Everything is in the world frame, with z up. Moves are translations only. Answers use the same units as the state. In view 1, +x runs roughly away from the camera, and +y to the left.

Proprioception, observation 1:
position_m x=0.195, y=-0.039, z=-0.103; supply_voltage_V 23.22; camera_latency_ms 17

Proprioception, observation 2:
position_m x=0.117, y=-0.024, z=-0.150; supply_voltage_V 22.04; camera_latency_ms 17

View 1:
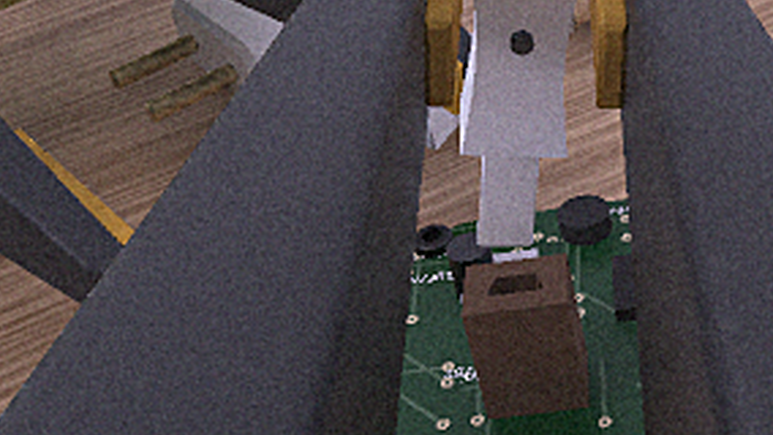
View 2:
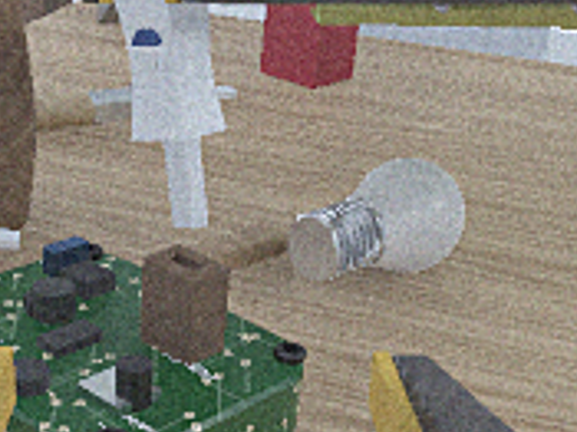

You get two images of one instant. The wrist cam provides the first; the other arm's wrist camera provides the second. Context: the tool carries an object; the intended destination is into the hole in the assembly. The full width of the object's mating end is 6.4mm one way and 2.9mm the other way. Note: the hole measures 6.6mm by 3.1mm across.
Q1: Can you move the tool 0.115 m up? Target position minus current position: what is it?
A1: x=0.000, y=0.000, z=0.115
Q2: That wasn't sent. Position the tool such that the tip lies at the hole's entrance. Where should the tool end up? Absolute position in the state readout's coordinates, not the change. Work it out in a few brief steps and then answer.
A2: Now at x=0.117, y=-0.024, z=-0.150
Move by x=0.000, y=0.000, z=-0.007
x: 0.117 + 0.000 = 0.117
y: -0.024 + 0.000 = -0.024
z: -0.150 - 0.007 = -0.157
Final answer: x=0.117, y=-0.024, z=-0.157
